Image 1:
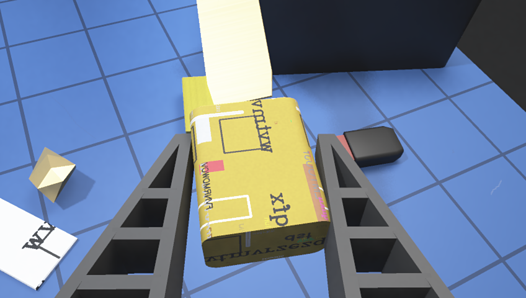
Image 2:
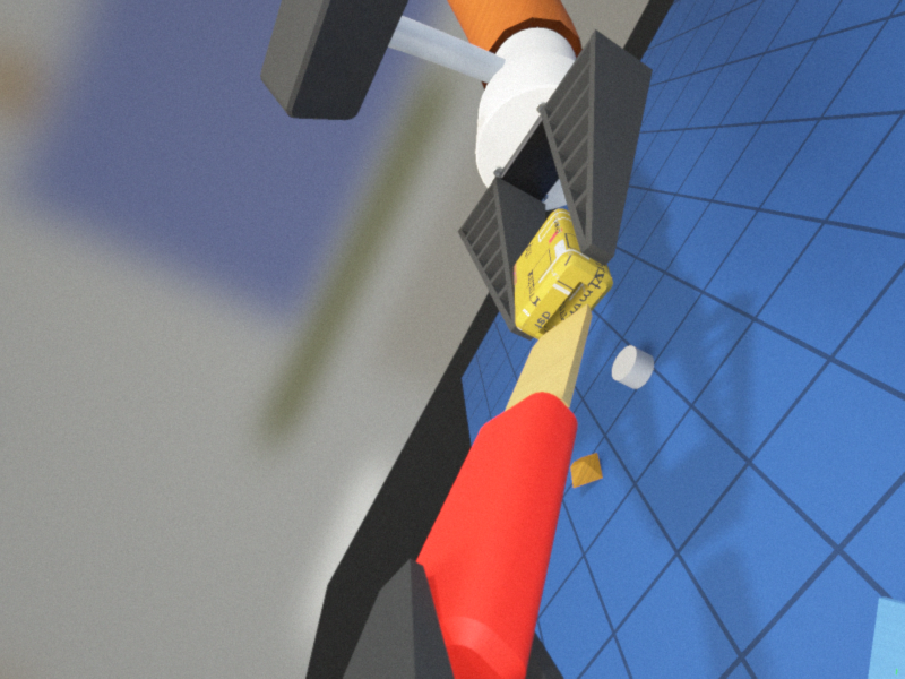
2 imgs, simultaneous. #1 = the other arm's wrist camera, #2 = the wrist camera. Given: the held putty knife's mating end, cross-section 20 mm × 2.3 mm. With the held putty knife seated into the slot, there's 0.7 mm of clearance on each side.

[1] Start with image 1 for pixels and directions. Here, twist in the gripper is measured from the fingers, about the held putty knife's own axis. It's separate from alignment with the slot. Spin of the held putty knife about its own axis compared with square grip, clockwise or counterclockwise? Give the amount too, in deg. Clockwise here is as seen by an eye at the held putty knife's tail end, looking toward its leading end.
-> 9 degrees clockwise

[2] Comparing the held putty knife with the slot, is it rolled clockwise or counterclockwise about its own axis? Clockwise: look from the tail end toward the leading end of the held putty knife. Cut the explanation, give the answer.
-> Clockwise

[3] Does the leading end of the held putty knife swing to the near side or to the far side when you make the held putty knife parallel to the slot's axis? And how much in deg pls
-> 16 degrees to the near side

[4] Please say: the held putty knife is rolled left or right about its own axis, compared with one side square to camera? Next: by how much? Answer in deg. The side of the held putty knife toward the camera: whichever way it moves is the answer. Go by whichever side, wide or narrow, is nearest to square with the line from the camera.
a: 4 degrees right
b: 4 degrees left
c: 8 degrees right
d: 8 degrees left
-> d

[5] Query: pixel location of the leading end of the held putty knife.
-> (243, 102)

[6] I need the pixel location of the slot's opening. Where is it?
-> (246, 118)

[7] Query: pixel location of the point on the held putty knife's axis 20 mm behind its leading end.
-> (234, 45)

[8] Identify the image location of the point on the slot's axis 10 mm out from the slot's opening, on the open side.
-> (241, 94)

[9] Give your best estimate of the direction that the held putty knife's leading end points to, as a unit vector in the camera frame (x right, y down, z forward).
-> [0.16, 0.93, -0.34]

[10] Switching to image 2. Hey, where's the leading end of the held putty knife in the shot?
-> (565, 321)

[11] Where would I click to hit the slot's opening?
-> (563, 310)

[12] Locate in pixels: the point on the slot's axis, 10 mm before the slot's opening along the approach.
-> (566, 328)

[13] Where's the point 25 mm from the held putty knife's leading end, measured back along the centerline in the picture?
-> (551, 359)

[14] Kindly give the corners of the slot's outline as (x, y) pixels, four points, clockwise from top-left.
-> (579, 281), (589, 286), (547, 337), (538, 332)

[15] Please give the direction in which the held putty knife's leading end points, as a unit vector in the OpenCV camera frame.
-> [0.32, -0.42, 0.85]

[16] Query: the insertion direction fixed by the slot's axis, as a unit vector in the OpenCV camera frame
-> [0.08, -0.56, 0.82]

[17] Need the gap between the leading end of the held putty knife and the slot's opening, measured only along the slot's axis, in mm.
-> 6.6

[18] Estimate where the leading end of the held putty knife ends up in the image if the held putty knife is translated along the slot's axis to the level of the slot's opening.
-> (563, 310)

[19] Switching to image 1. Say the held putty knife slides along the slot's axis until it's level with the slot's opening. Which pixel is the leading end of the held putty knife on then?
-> (246, 118)

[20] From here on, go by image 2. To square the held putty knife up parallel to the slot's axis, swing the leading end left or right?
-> Left

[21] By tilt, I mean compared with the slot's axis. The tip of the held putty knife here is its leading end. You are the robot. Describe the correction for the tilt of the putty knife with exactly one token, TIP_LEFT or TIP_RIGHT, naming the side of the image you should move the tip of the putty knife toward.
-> TIP_LEFT
